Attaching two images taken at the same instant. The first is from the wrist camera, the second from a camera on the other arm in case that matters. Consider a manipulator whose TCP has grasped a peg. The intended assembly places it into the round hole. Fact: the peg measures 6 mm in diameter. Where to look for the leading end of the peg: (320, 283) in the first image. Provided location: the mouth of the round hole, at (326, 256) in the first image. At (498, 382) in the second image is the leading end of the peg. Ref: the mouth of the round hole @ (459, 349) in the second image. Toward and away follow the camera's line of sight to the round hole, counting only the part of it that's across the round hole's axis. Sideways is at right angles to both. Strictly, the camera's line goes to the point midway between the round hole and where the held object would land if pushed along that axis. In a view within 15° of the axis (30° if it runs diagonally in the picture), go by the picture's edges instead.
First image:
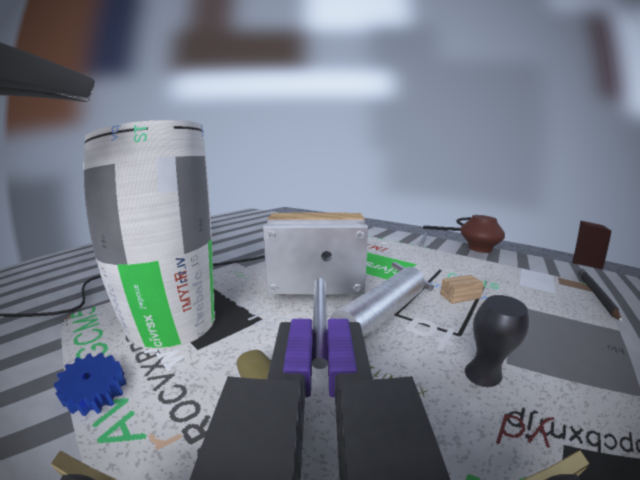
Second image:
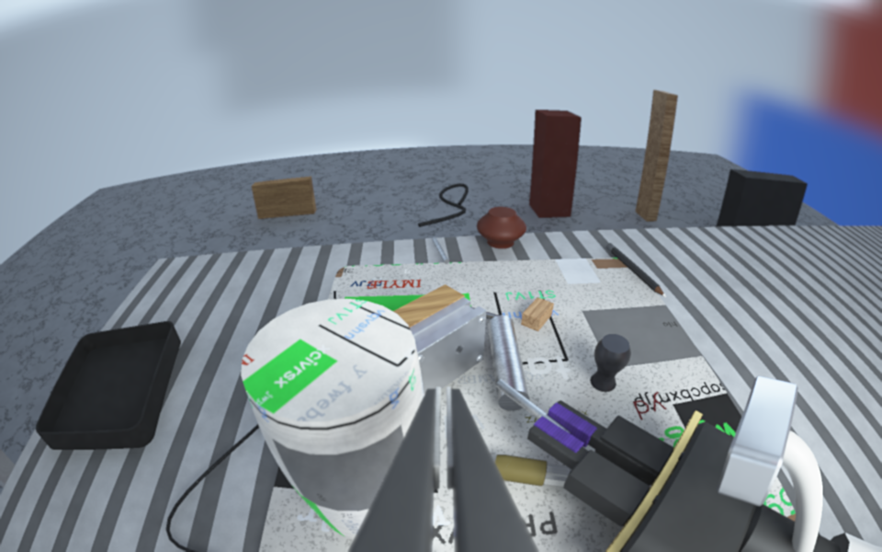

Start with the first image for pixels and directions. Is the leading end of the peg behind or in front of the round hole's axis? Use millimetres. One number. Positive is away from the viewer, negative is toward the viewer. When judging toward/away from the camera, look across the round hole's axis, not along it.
1
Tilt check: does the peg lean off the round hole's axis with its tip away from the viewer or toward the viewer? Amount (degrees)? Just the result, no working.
toward, 6°
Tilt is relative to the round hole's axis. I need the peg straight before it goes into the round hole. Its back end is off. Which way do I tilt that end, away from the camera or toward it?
Toward the camera.
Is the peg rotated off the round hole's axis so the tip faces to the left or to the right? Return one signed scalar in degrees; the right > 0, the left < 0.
0
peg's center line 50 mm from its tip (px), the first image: (319, 349)
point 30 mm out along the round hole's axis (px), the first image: (327, 273)
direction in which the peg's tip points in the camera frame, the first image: [0.00, -0.37, 0.93]
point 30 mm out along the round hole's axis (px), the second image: (491, 370)
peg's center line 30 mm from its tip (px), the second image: (533, 410)
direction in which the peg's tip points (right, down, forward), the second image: [-0.68, -0.46, 0.57]
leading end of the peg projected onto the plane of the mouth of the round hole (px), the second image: (455, 353)
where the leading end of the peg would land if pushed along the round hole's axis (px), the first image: (320, 257)
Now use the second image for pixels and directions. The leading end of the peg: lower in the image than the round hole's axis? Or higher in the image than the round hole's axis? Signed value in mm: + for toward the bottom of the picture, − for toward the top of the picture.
4
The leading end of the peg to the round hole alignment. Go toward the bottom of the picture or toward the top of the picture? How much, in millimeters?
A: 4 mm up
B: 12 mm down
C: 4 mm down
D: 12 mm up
A
